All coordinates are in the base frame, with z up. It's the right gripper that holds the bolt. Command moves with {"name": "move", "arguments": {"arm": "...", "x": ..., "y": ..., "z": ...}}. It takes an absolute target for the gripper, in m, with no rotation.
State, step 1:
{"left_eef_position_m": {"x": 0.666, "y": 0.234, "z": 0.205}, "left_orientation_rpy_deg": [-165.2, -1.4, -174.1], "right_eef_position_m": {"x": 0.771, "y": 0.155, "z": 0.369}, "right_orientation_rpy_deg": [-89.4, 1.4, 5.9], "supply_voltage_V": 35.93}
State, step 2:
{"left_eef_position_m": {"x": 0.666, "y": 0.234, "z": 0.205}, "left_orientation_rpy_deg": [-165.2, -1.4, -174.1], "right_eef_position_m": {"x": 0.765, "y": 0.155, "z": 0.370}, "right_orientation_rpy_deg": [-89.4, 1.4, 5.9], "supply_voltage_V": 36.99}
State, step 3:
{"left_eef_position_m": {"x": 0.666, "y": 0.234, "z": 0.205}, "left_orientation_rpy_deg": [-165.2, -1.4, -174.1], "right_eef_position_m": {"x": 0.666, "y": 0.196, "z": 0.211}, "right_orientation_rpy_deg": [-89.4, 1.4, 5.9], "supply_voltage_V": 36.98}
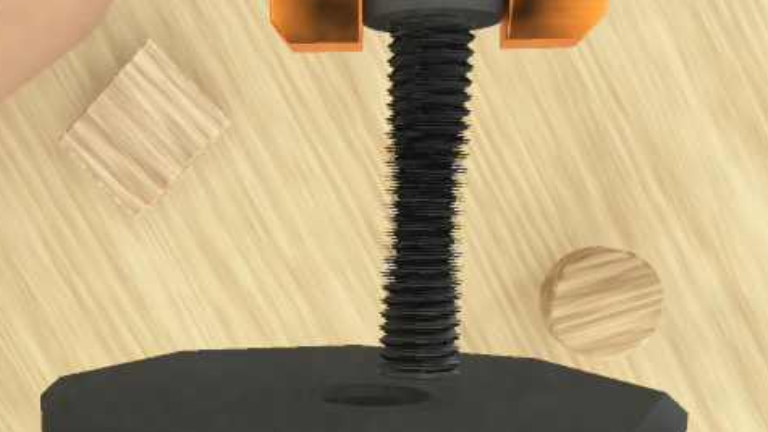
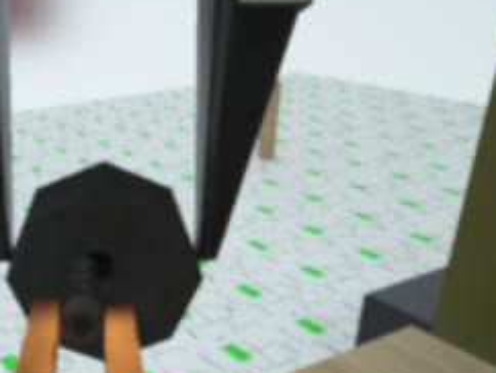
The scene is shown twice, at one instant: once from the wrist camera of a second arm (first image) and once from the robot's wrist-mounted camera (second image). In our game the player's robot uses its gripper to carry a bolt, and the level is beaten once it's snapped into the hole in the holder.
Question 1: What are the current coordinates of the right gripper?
{"x": 0.666, "y": 0.196, "z": 0.211}

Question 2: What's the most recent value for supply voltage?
36.98 V
